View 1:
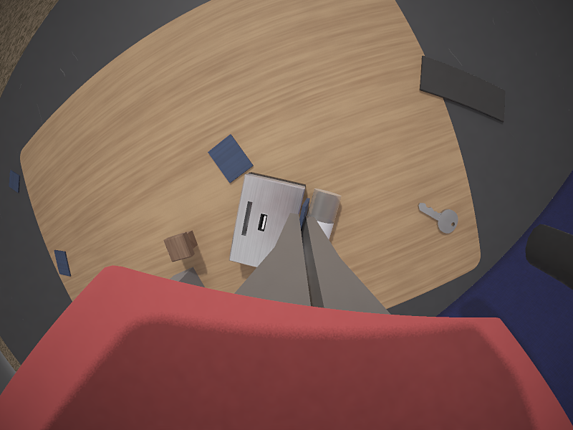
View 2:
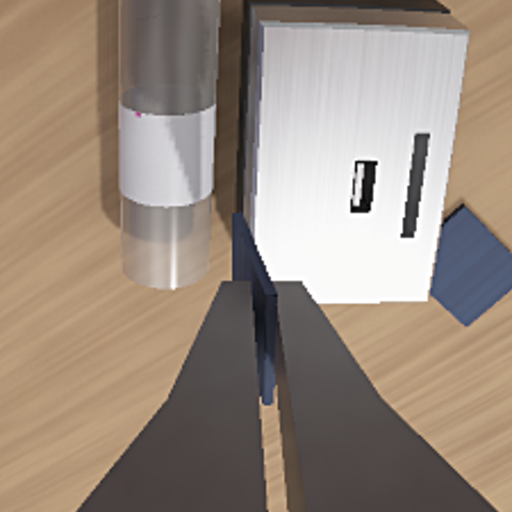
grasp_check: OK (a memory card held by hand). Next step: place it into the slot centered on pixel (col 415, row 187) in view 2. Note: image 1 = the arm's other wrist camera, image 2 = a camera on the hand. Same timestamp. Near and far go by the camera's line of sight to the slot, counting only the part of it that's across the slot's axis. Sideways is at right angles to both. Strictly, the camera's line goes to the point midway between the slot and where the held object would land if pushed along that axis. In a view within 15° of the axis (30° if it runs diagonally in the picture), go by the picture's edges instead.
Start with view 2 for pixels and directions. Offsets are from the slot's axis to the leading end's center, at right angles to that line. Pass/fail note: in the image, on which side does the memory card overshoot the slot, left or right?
Left
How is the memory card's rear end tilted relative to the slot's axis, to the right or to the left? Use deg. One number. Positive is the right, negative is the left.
+5
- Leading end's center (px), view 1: (304, 215)
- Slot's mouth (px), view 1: (246, 218)
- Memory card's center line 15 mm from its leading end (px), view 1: (302, 220)
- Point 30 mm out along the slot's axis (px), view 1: (236, 229)
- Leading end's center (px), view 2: (236, 263)
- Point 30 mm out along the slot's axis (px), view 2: (458, 257)
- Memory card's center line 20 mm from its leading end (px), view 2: (256, 316)
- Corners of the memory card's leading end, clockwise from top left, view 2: (231, 212), (242, 211), (241, 311), (231, 312)
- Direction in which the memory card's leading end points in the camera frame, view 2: [-0.18, -0.53, 0.83]
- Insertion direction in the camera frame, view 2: [-0.08, -0.55, 0.83]
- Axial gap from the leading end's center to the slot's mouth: 8.6 mm
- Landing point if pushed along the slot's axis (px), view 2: (233, 243)
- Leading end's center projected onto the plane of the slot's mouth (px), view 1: (304, 213)
